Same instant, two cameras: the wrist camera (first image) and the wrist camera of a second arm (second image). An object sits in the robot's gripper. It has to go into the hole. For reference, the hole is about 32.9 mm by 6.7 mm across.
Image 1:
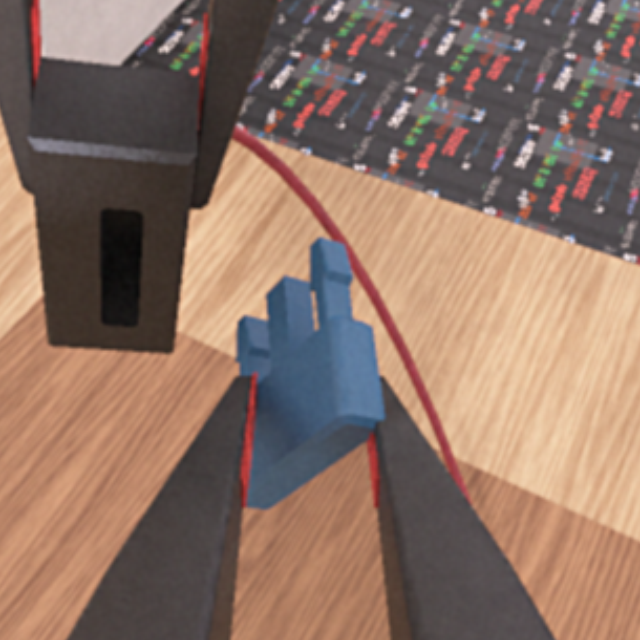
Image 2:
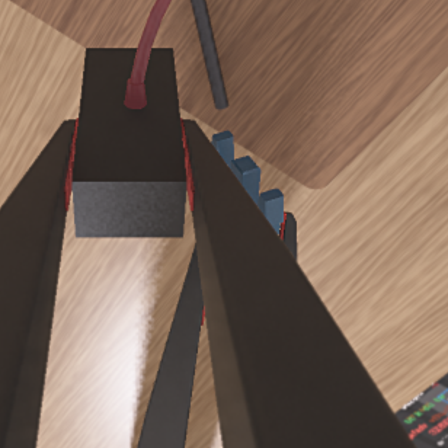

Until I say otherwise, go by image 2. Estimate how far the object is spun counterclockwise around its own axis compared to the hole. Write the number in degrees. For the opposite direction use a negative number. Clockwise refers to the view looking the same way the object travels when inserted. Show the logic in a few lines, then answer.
Across its leading end, its midline runs from (236, 166) to (254, 160)
Matched to the hole, that would run from (235, 163) to (256, 163)
So it's rolled about 21° clockwise
Final answer: -21
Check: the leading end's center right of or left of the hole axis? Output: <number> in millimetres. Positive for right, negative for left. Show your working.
Leading end at (245, 163), hole at (135, 159)
Gap along the axis ≈ 0.6 mm
Pushed straight in, it lands at (246, 161)
Its miss has a component of 110.8 px right
Scale that way ≈ 4.0 px/mm
Offset = 110.8 / 4.0 = 27.7 mm
Final answer: 27.7
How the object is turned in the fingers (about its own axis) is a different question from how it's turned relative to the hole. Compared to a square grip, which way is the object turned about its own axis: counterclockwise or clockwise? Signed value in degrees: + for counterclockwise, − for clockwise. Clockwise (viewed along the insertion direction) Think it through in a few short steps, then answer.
Across its leading end, its midline runs from (236, 166) to (254, 160)
Square in the fingers, that would run from (235, 162) to (256, 164)
So it's rolled about 31° clockwise
Final answer: -31
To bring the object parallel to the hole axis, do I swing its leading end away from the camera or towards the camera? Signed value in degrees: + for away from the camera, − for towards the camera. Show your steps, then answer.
Leading end at (245, 163)
10 mm back along its center line: (243, 192)
If it were straight, that would be at (241, 193)
The difference has a component of 0.6 px away from the camera
At about 2.55 px/mm, that's 0.6 / 2.55 = 0.2 mm
Its rear end leans asin(0.2 / 10) = 1° that way, so its leading end points towards the camera
Final answer: 1
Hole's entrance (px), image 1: (120, 273)
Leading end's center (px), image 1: (287, 286)
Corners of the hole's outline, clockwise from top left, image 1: (99, 207), (144, 211), (138, 327), (100, 325)
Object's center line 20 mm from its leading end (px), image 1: (296, 390)
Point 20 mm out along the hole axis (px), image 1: (112, 377)
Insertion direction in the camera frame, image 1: [-0.03, -0.87, 0.50]
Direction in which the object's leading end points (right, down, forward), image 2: [-0.05, -0.79, -0.62]
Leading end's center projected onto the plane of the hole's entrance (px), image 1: (287, 283)
